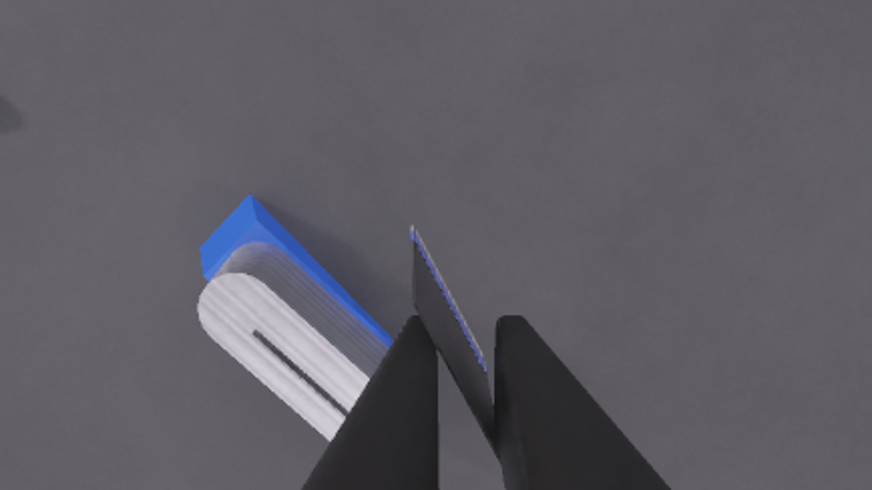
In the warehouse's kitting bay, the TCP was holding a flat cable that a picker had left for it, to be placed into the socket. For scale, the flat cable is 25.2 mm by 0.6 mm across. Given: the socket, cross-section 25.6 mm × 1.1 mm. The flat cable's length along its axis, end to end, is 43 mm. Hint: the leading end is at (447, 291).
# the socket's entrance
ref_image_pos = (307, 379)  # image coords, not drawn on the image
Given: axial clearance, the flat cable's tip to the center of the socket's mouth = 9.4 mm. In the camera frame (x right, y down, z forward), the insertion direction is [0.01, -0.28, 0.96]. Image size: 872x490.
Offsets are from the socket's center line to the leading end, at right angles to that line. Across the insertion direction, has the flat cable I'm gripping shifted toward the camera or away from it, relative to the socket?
It has shifted toward the camera.
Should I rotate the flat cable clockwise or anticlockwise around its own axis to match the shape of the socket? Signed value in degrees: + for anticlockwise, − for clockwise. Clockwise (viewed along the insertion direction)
+18
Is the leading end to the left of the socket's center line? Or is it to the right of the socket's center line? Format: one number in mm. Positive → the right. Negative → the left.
+21.3
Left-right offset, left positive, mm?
-21.3 mm
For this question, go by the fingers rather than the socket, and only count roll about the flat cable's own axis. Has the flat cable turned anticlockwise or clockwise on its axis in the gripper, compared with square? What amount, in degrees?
27° anticlockwise
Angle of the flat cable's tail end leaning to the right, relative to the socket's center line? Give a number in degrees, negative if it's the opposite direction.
+1
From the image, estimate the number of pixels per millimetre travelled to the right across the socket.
5.6
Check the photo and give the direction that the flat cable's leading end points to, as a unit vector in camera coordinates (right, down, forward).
[-0.01, -0.28, 0.96]
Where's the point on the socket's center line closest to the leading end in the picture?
(300, 399)
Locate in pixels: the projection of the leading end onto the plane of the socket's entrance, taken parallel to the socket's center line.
(446, 276)
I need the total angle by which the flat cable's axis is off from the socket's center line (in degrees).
1
